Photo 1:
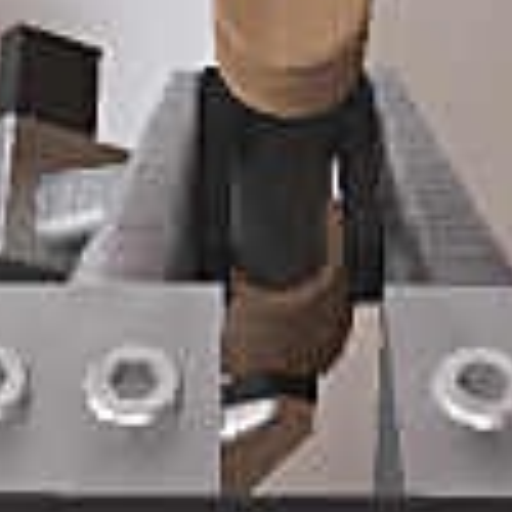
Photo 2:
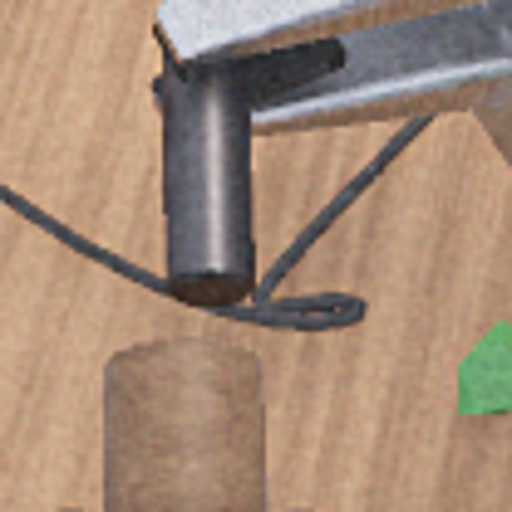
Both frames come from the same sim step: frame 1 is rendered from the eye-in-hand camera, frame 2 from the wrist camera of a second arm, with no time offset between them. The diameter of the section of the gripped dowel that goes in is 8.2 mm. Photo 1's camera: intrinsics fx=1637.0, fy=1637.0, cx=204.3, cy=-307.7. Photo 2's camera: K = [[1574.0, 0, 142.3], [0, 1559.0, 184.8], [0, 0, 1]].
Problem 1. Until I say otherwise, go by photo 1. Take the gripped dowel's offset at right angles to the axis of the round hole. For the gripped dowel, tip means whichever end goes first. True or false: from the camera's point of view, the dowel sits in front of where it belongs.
True
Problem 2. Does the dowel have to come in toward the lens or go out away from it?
out
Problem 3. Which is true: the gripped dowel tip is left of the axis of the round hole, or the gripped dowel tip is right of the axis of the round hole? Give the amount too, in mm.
right, 0.3 mm
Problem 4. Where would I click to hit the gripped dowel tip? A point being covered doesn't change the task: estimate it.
[279, 237]
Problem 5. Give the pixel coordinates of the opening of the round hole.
[276, 235]
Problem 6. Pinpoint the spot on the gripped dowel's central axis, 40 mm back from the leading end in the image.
[289, 41]
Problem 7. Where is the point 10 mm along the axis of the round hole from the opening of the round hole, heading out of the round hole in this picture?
[277, 196]
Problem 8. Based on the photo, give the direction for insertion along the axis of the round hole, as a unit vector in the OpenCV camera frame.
[0.02, 0.61, 0.79]
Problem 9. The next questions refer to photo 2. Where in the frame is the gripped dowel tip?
[210, 293]
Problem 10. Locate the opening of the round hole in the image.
[183, 363]
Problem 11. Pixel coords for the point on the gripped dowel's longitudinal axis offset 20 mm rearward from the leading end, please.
[206, 100]
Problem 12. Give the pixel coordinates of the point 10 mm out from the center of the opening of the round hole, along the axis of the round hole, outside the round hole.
[182, 259]
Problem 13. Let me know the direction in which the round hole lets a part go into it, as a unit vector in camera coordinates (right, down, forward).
[0.00, 0.90, -0.44]
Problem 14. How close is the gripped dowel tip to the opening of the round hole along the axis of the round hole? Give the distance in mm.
6.7 mm
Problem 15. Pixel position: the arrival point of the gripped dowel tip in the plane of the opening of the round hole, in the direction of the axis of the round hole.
[211, 364]
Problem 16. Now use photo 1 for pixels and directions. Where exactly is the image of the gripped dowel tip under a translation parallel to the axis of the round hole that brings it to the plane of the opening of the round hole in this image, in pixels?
[278, 262]
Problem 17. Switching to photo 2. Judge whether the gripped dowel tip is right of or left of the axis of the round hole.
right
